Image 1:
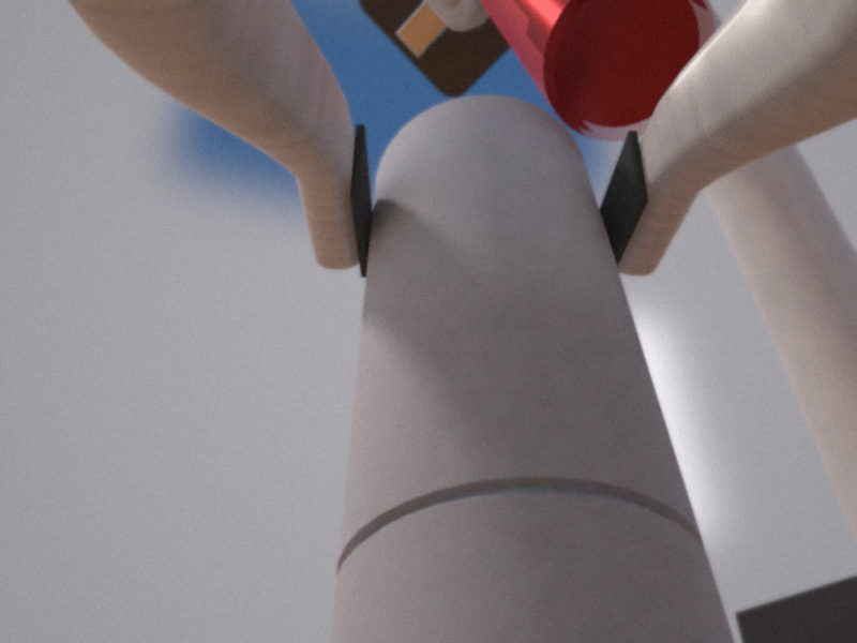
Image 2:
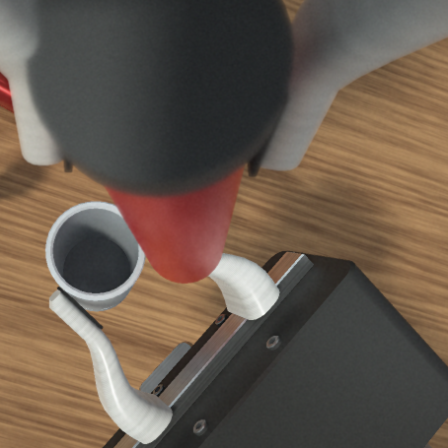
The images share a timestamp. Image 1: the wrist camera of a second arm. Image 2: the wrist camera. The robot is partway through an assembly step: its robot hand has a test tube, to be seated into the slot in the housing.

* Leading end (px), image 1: (631, 60)
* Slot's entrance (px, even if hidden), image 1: (480, 193)
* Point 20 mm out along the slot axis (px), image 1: (473, 125)
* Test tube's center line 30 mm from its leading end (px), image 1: (570, 5)
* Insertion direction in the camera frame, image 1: [0.00, 0.68, -0.73]
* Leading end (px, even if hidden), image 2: (184, 245)
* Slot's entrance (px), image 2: (95, 250)
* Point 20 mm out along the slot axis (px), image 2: (95, 239)
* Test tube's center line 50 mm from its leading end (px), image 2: (179, 210)
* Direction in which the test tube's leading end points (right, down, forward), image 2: [0.16, 0.17, 0.97]
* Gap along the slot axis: 2.7 mm
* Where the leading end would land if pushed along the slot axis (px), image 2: (183, 246)
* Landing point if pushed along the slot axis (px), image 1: (636, 69)

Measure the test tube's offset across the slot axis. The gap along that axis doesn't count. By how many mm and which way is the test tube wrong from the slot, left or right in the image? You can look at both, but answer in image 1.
23.4 mm right

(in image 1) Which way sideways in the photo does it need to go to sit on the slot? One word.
left

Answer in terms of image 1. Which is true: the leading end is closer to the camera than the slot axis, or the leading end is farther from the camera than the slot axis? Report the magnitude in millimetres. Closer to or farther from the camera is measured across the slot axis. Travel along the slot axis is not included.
Closer, 10.6 mm

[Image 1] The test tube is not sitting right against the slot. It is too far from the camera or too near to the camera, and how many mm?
Too near to the camera, by 10.6 mm.

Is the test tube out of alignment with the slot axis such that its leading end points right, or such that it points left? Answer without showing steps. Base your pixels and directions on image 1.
Right

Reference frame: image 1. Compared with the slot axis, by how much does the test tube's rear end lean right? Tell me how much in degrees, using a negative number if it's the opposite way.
-7.4

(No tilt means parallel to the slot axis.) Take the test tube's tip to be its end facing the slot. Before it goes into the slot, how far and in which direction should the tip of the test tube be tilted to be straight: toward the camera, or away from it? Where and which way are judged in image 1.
4.3° away from the camera

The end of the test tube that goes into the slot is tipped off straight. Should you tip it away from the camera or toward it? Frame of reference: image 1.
away

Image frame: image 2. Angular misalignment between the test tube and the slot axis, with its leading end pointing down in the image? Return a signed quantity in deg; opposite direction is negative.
+0.6
